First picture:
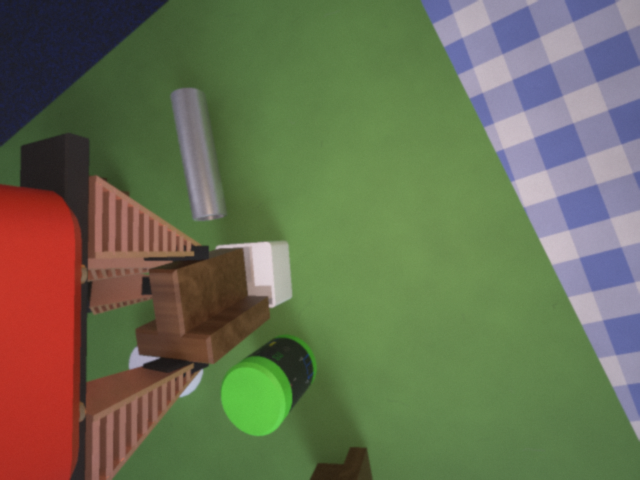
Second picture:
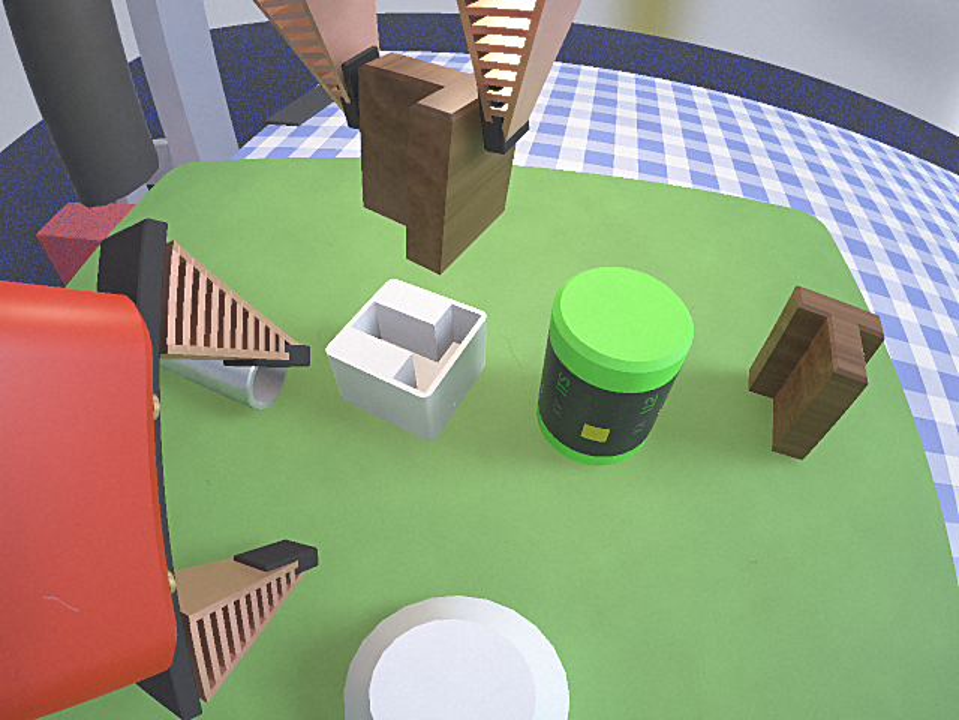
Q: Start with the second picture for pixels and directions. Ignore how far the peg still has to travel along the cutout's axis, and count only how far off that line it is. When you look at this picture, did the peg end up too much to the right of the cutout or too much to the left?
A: right
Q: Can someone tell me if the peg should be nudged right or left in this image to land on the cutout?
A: It should be nudged left.
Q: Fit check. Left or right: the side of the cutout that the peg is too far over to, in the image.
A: Right
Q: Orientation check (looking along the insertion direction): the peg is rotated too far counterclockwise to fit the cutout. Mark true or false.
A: False
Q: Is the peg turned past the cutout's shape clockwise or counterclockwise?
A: clockwise
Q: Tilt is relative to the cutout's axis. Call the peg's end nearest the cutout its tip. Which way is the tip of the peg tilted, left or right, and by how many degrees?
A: Left, 5 degrees
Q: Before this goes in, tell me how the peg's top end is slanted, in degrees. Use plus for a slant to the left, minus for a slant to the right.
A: -5°
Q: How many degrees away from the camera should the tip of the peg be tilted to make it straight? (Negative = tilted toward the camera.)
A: -4°
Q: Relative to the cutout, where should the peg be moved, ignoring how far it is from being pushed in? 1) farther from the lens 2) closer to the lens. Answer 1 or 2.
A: 2
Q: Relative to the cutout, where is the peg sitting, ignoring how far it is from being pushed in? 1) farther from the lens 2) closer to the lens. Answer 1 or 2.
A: 1
